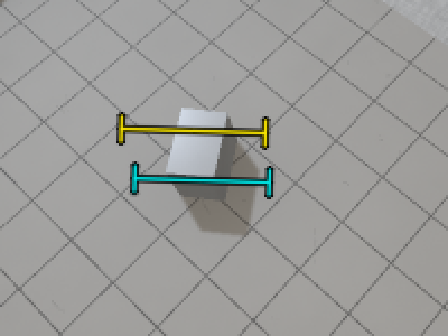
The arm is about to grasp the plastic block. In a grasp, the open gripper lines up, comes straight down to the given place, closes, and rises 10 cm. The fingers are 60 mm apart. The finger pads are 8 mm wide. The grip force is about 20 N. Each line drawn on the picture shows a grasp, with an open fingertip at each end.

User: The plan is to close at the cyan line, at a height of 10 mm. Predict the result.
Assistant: It's held firmly, and lifts cleanly.
